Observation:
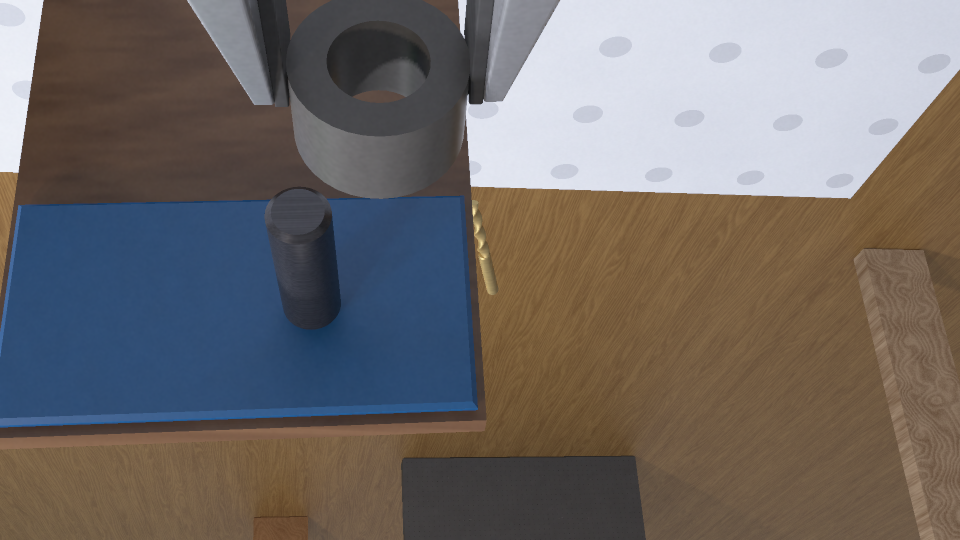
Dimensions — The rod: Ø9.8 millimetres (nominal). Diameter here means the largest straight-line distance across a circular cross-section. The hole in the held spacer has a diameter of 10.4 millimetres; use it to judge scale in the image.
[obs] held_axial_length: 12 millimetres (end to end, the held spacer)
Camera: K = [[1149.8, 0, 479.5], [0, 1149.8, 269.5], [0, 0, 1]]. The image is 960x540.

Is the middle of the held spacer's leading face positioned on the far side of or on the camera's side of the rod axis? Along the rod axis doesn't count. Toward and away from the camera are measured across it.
Camera's side
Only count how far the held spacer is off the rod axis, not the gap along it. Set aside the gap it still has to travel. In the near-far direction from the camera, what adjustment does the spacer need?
Move it farther from the camera.
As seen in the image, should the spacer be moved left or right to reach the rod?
Left
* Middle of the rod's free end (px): (297, 211)
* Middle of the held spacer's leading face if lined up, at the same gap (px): (269, 25)
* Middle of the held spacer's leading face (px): (379, 128)
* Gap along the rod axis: 41.8 mm
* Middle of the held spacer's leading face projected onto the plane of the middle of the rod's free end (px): (384, 298)
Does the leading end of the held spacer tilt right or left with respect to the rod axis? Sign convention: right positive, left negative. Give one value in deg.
-0.7
